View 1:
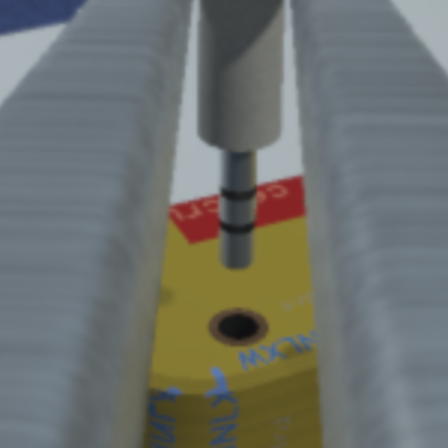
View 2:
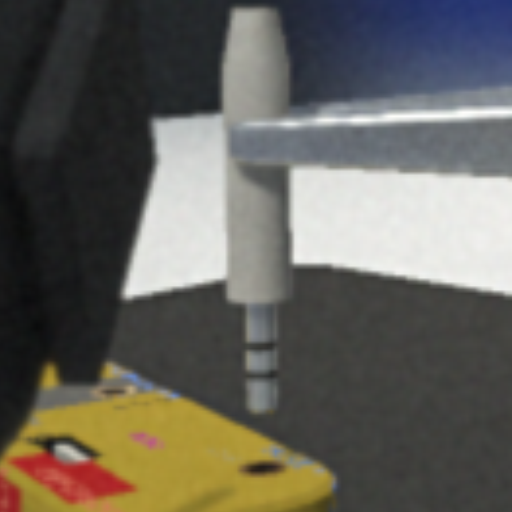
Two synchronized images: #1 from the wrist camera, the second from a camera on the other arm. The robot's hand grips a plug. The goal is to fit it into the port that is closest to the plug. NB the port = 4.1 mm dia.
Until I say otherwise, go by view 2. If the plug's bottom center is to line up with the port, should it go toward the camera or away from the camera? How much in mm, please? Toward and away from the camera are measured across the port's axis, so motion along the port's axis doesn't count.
0 mm
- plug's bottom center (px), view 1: [236, 263]
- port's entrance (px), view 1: [238, 327]
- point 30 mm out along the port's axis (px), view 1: [244, 42]
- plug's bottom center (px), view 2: [262, 411]
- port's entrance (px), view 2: [263, 468]
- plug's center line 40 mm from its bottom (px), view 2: [256, 80]
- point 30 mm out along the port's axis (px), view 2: [258, 222]
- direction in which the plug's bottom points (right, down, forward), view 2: [0.01, 1.00, 0.06]
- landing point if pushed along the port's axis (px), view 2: [263, 469]
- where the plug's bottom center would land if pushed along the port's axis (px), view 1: [235, 327]
